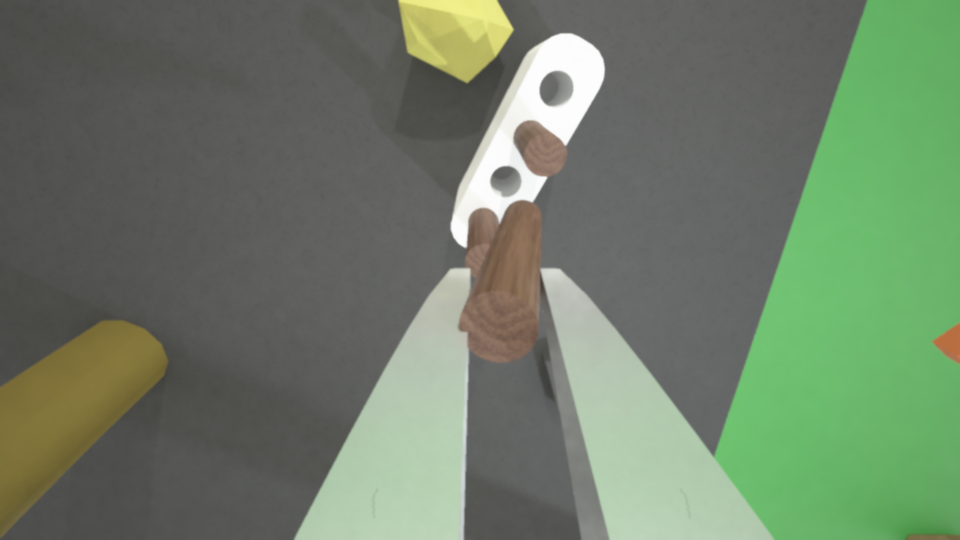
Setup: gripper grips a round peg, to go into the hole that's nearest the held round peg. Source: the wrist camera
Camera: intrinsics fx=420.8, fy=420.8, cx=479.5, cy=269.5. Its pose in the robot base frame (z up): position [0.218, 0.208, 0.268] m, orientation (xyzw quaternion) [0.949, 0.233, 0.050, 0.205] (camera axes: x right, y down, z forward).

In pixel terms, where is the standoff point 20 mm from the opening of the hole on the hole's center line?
x=508, y=191
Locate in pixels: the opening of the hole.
x=505, y=181
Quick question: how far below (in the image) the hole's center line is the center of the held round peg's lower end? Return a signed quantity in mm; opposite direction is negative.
4.9
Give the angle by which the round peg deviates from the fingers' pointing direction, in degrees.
16 deg
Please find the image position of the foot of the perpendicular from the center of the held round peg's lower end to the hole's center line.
x=511, y=206
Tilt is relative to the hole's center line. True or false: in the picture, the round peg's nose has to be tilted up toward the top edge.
True
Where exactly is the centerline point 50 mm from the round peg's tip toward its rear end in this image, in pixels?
x=513, y=258
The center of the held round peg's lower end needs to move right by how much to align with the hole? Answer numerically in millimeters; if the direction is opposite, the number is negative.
-4.3
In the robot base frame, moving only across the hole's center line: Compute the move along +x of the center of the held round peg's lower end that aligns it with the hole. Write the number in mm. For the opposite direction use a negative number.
-6.1
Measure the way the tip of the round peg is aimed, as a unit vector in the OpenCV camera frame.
[0.14, -0.34, 0.93]
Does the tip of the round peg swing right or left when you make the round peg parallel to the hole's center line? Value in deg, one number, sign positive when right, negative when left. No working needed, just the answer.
-8
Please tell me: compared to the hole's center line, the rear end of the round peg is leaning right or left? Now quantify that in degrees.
left, 8 deg
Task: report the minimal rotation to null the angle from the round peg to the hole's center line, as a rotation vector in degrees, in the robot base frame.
[0, 9, 0]
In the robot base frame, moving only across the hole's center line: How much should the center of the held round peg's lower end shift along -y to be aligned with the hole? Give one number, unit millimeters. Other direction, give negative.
-2.4
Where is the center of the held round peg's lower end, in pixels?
x=522, y=218
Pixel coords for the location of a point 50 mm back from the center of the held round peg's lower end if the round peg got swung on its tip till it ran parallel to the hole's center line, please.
x=538, y=271
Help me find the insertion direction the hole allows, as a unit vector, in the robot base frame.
[0.00, 0.00, -1.00]
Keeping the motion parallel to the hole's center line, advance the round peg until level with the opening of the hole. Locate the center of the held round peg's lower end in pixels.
x=514, y=191
